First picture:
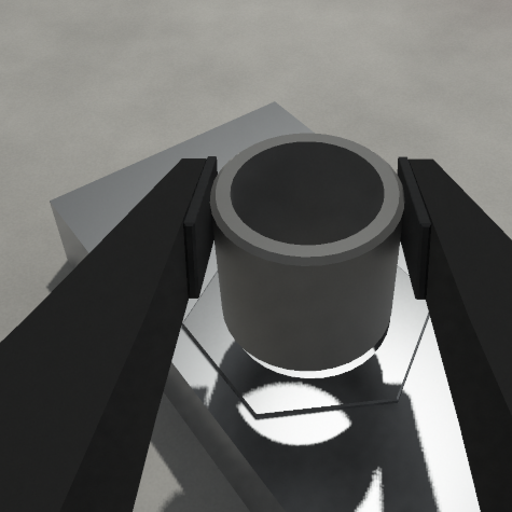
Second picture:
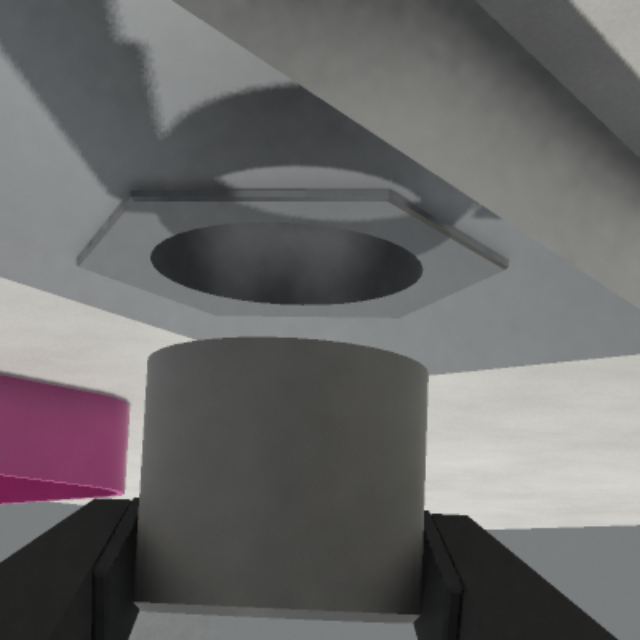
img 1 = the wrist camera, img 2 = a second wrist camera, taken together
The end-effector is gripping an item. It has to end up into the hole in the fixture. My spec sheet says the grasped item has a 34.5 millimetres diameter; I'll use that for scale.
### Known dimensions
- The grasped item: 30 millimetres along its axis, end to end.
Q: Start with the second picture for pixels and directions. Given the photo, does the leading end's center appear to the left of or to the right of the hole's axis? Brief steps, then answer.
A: Leading end at (287, 370), hole at (286, 268)
Gap along the axis ≈ 16.1 mm
Pushed straight in, it lands at (293, 244)
Its miss has a component of 5.8 px right
Scale that way ≈ 7.73 px/mm
Offset = 5.8 / 7.73 = 0.8 mm
Answer: Right
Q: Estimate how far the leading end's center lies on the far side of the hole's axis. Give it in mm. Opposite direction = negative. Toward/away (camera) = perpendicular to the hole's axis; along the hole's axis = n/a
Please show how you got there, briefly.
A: The second picture: leading end at (287, 370), hole at (286, 268)
The first picture: leading end at (306, 299), hole at (310, 310)
Let g be the gap along the axis, d the offset away from the second picture's camera, and s the offset to the right in the second picture
s ≈ 0.8 mm
In the second picture it looks 12.4 mm out along the axis: 0.96 g + 0.29 d = 12.4
In the first picture it looks 2.1 mm out along the axis: 0.63 g + 0.78 d = 2.1
Solving: g = 16.0 mm, d = -10.2 mm
Answer: -10.2
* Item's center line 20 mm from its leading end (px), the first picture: (307, 230)
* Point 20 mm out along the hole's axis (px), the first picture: (310, 249)
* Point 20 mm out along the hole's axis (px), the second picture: (279, 415)
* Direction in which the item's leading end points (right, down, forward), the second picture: [0.05, -0.99, 0.11]
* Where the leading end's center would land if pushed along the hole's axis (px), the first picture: (306, 347)
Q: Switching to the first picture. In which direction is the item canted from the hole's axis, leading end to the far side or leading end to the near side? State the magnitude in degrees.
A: 0°
